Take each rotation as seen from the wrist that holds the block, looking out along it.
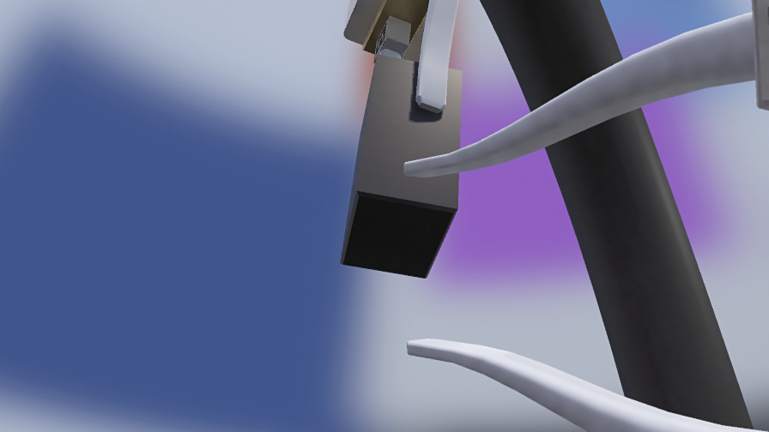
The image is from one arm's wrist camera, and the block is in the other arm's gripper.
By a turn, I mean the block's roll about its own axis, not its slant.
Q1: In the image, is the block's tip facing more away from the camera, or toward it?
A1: Toward

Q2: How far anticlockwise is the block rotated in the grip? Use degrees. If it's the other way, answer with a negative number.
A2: -11
